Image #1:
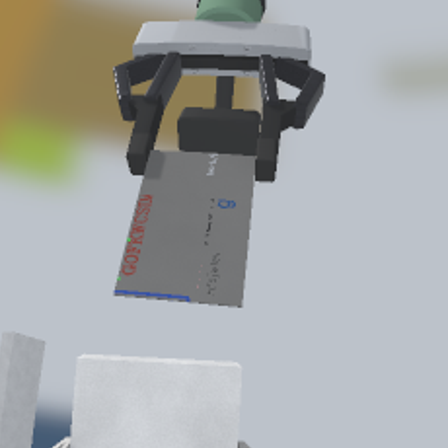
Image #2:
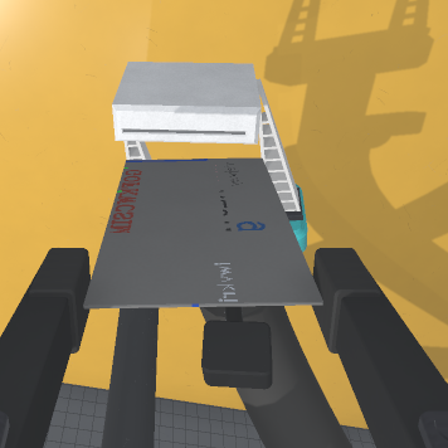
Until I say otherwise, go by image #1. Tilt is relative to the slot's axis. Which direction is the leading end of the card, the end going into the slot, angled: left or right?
left
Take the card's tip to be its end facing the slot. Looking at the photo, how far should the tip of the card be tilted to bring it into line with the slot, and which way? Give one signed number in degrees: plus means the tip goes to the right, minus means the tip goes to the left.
5°
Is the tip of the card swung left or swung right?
It's swung left.
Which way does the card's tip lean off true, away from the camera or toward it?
Toward
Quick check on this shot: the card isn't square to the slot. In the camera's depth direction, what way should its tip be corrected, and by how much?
Away from the camera, 12°
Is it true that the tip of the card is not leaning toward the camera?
No
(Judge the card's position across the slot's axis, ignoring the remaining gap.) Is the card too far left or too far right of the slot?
right
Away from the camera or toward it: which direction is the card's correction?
Toward the camera.
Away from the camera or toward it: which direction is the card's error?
Away from the camera.
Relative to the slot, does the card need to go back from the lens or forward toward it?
Forward toward the lens, 2.0 mm.
